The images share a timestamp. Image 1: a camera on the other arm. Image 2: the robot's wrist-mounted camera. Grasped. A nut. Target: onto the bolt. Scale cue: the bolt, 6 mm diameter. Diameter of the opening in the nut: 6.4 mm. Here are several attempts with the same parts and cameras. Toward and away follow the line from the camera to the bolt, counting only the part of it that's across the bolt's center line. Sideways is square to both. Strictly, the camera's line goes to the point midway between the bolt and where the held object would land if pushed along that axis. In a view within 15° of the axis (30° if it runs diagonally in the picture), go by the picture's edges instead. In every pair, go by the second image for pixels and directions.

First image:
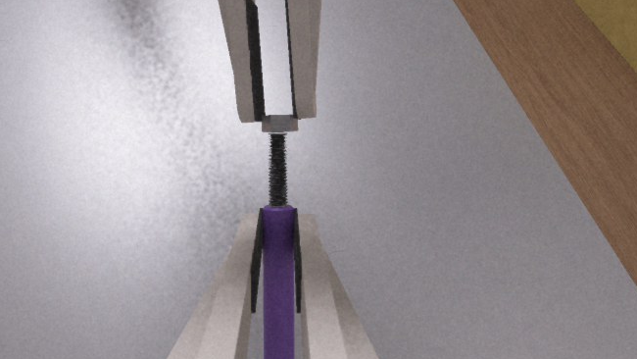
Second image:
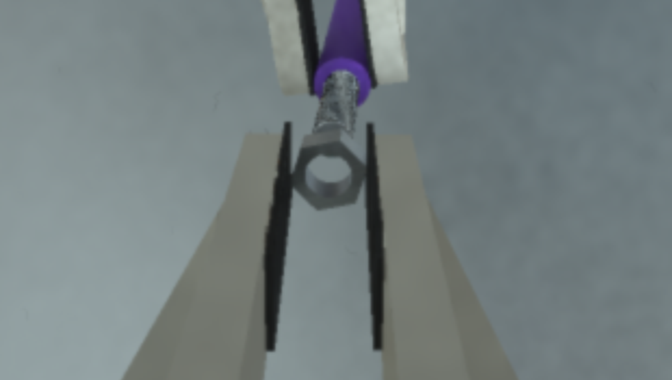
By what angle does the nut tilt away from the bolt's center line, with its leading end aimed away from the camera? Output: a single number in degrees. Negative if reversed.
3
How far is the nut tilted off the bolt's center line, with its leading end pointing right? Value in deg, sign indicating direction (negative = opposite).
0
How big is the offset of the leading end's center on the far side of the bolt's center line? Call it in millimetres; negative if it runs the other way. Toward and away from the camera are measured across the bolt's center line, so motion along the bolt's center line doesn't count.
3
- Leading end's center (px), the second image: [330, 161]
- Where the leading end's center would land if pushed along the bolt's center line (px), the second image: [331, 160]

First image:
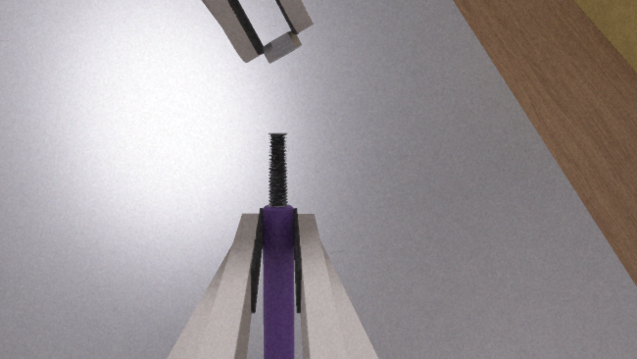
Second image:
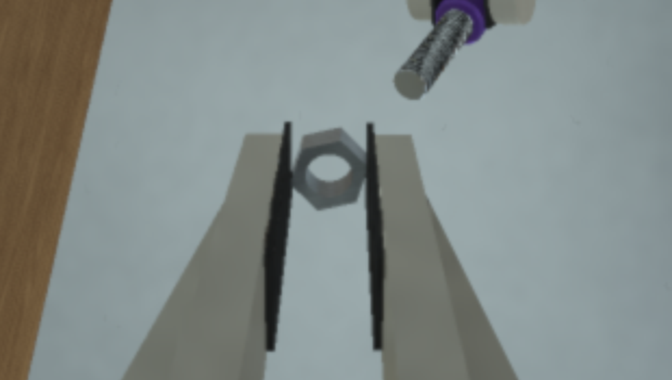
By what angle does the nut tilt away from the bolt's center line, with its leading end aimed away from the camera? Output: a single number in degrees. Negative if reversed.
27
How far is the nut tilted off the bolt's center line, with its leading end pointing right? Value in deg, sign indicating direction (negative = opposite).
-15
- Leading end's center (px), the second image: [329, 160]
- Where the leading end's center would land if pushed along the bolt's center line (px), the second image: [394, 80]

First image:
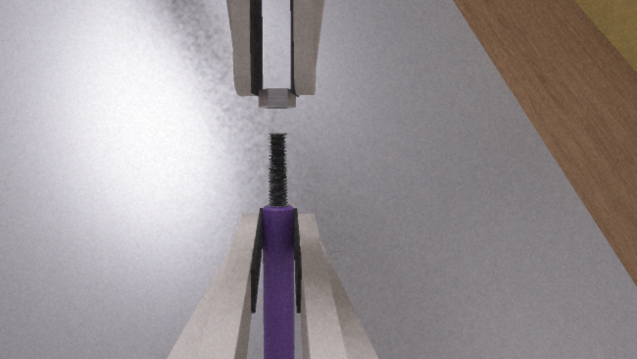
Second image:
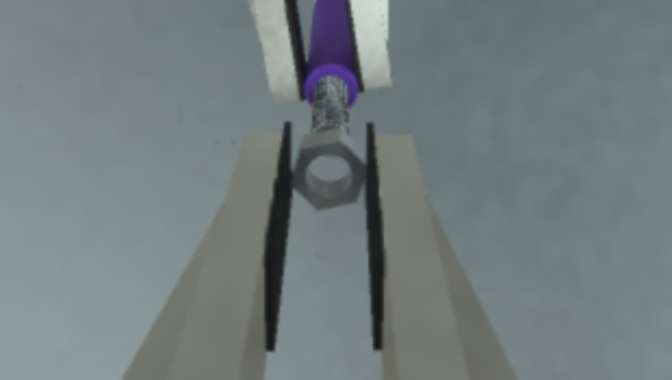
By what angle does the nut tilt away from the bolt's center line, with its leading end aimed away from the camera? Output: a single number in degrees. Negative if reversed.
0
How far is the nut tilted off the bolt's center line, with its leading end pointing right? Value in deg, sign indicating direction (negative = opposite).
0
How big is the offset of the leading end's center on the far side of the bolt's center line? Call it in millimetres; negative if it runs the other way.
0
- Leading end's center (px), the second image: [329, 160]
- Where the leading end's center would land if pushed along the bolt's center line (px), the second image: [330, 140]

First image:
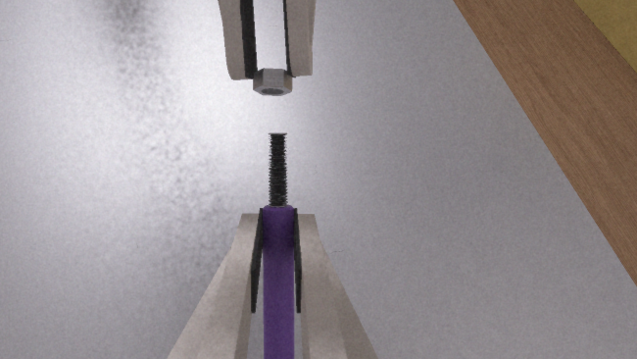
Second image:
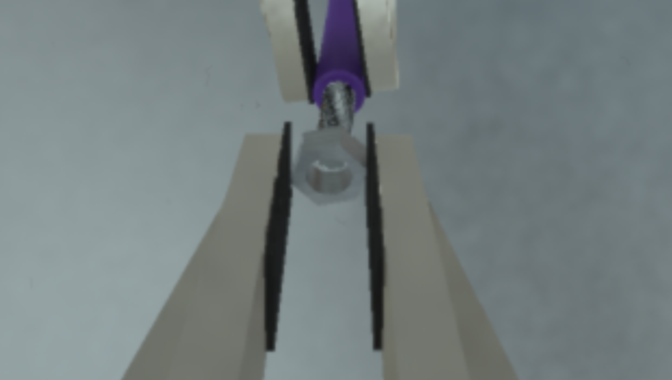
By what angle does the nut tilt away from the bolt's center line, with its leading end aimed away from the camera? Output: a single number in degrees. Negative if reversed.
-9
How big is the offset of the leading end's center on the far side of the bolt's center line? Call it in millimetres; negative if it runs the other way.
-6
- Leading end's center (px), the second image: [330, 154]
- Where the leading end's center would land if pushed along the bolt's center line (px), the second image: [334, 118]

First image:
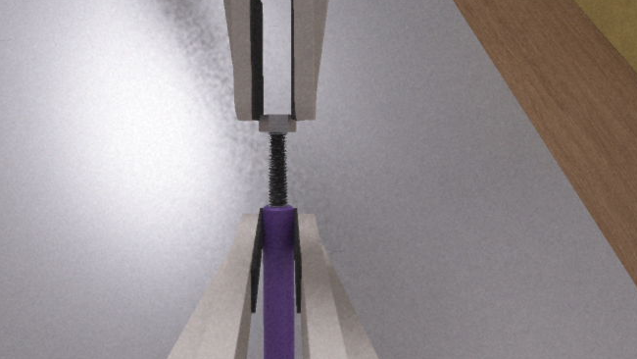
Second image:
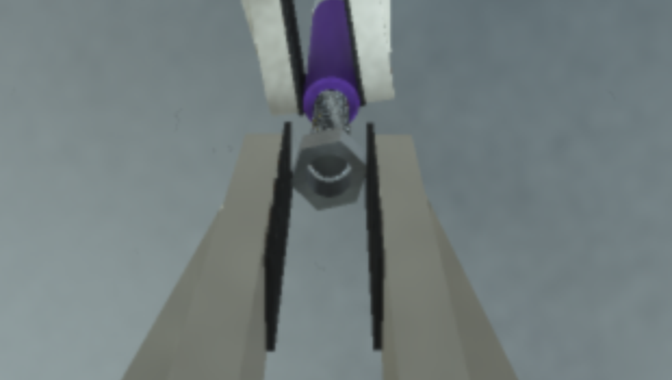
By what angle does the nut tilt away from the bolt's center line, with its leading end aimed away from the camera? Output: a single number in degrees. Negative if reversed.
0
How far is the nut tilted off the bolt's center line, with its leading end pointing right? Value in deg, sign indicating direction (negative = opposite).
0
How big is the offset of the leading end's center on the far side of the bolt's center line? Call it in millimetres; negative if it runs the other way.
0
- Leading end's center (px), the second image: [329, 160]
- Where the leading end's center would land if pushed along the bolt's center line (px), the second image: [329, 160]

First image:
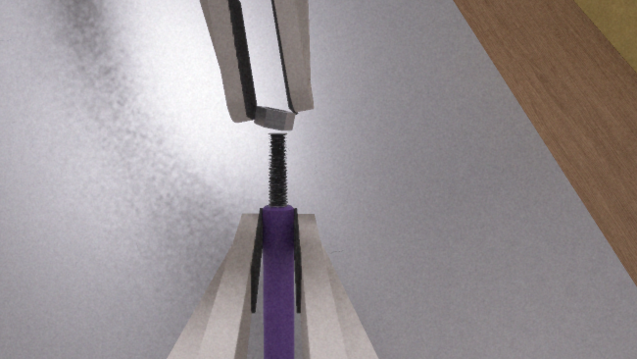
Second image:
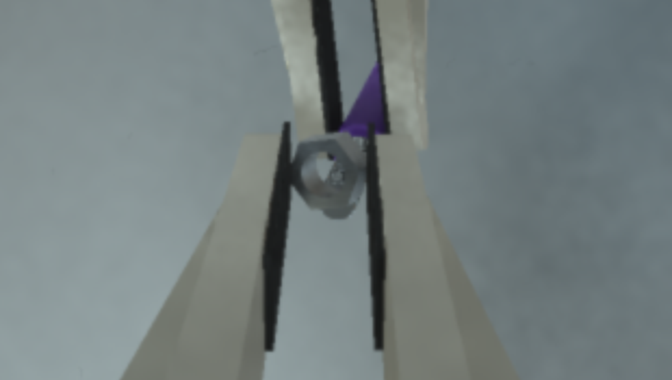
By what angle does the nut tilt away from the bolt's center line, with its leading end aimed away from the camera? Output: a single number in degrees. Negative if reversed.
0
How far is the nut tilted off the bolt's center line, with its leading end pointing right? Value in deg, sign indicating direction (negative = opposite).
13
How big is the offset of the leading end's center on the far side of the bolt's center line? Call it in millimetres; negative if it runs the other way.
-6
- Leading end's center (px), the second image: [336, 165]
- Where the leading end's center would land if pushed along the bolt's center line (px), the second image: [338, 162]
